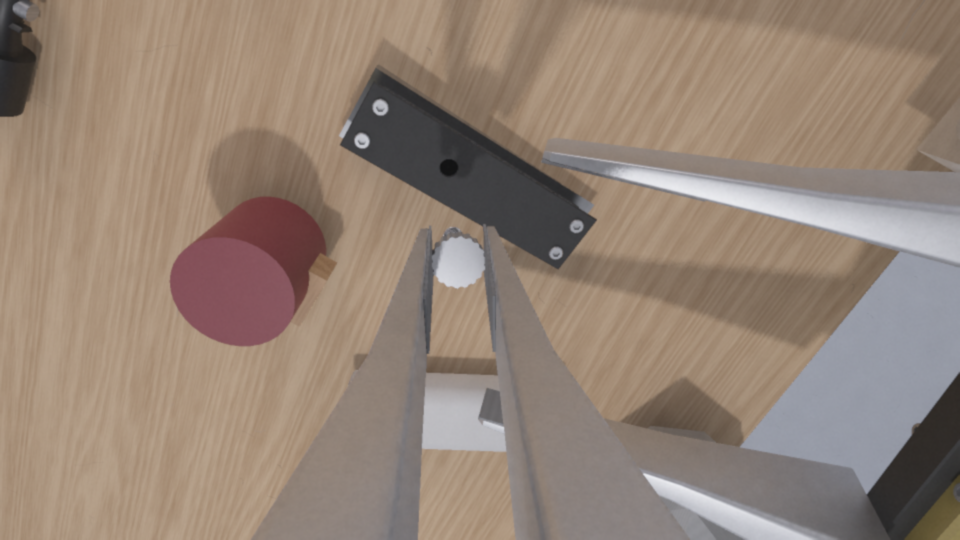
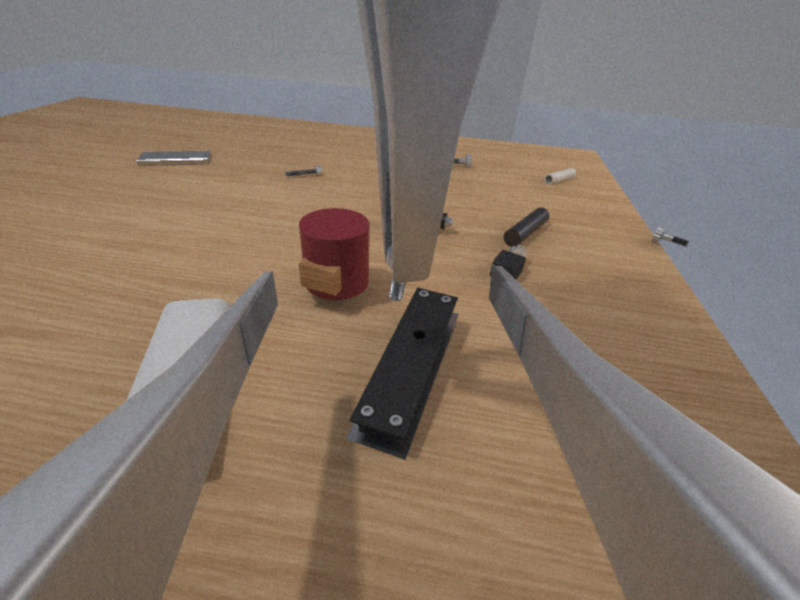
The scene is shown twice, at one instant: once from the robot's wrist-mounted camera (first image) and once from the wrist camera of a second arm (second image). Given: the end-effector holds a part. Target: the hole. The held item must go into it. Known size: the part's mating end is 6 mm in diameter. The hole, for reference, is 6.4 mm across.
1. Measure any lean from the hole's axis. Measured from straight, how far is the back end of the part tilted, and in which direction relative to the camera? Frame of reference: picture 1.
7°, toward the camera

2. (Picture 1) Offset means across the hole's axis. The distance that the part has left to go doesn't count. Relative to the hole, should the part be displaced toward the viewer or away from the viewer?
Toward the viewer

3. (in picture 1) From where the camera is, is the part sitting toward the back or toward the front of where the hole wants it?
back

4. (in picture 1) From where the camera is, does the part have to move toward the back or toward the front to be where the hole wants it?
front

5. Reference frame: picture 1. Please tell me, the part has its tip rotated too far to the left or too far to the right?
Too far to the left.

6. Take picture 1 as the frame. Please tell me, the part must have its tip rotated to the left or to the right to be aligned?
To the right.
